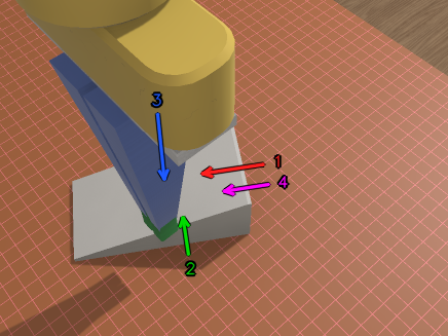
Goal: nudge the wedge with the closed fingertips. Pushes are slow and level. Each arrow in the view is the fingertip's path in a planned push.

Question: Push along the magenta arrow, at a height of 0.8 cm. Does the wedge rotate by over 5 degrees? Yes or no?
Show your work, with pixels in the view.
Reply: The push goes from (268, 184) to (224, 191).
In the view, it goes mostly left.
The center of mass is at (180, 194). Projected to the push's height, it's at (181, 198).
The push's line passes through the center of mass.
Pushing left, through the center of mass, slides it with almost no turn.
Answer: No
